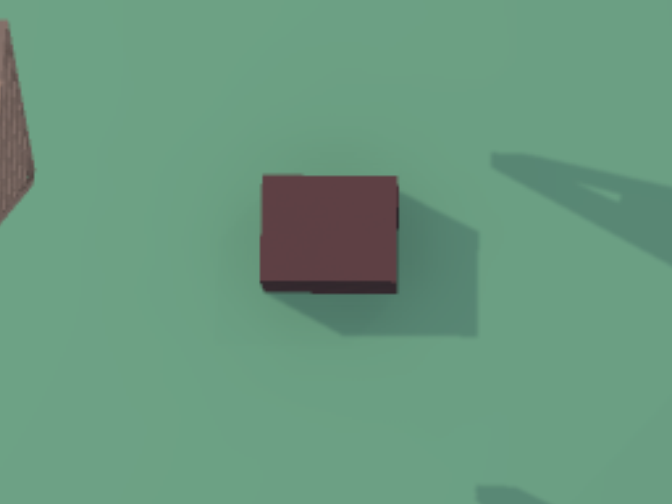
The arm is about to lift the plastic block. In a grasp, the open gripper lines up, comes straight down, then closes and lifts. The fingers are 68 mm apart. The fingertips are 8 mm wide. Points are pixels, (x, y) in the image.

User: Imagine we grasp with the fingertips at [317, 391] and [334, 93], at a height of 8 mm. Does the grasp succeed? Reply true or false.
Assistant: true
